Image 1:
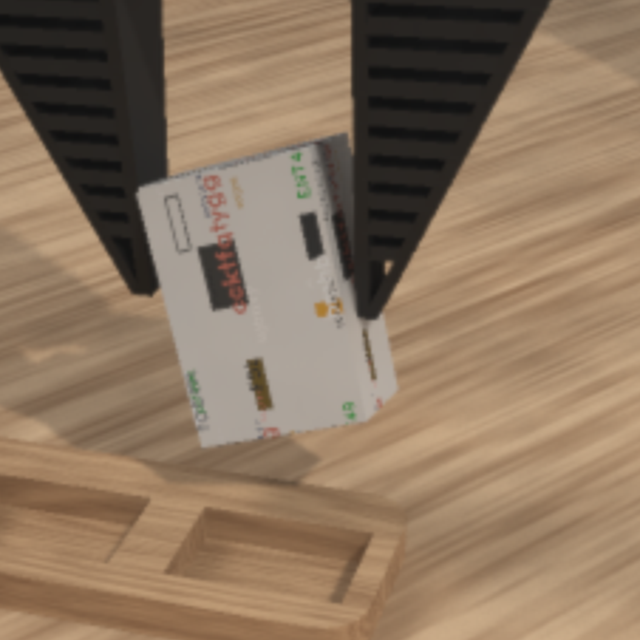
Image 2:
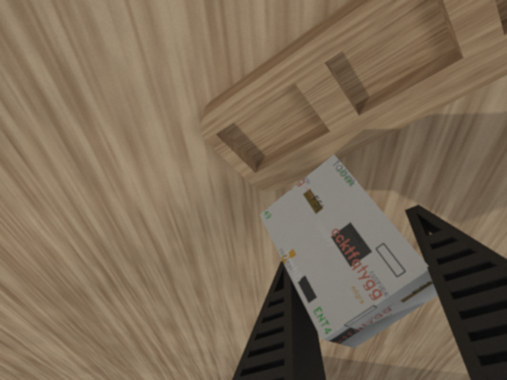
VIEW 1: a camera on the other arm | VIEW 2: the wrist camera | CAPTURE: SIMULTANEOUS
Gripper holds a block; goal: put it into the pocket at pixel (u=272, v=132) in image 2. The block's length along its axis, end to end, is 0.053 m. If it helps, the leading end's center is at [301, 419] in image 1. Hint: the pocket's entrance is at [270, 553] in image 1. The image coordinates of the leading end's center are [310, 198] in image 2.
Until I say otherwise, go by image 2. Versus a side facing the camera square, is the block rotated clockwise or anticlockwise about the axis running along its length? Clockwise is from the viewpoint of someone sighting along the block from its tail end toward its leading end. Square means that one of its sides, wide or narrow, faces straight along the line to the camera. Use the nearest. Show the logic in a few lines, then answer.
Across its leading end, its midline runs from [276, 225] to [346, 169]
Square to the camera, that would run from [273, 222] to [349, 173]
So it's rolled about 9° anticlockwise
Answer: anticlockwise
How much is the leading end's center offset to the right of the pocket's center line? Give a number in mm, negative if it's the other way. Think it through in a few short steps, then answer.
Leading end at [310, 198], pocket at [272, 132]
Gap along the axis ≈ 17.8 mm
Pushed straight in, it lands at [306, 169]
Its miss has a component of 31.2 px to the right
Scale that way ≈ 2.34 px/mm
Offset = 31.2 / 2.34 = 13.3 mm
Answer: 13.3
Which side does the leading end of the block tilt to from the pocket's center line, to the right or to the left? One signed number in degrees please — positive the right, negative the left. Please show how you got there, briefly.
Leading end at [310, 198]
50 mm back along its center line: [381, 304]
If it were straight, that would be at [325, 314]
The difference has a component of 58.9 px to the right
At about 3.26 px/mm, that's 58.9 / 3.26 = 18.1 mm
Its tail end leans asin(18.1 / 50) = 21° that way, so its leading end points to the left
Answer: -21
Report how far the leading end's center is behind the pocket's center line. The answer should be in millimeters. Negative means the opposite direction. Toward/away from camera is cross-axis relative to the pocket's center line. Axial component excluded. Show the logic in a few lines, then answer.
Image 2: leading end at [310, 198], pocket at [272, 132]
Image 1: leading end at [301, 419], pocket at [270, 553]
Let g be the gap along the axis, d the offset away from image 2's camera, and s the offset to the right in image 2
s ≈ 13.3 mm
In image 2 it looks 27.2 mm out along the axis: 0.58 g + 0.81 d - 0.06 s = 27.2
In image 1 it looks 28.5 mm out along the axis: 0.83 g + 0.38 d + 0.41 s = 28.5
Solving: g = 17.8 mm, d = 21.8 mm
Answer: 21.8
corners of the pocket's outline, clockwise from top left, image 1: [205, 506], [374, 533], [341, 604], [162, 573]
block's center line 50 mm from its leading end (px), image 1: [246, 176]
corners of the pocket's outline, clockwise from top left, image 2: [215, 134], [294, 82], [330, 131], [255, 173]
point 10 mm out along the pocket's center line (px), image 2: [273, 148]
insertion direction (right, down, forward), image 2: [0.03, -0.71, 0.71]
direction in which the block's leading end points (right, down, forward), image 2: [-0.34, -0.66, 0.67]
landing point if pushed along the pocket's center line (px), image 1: [300, 490]
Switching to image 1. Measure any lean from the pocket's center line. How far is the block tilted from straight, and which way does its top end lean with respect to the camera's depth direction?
17 degrees, top end away from the camera
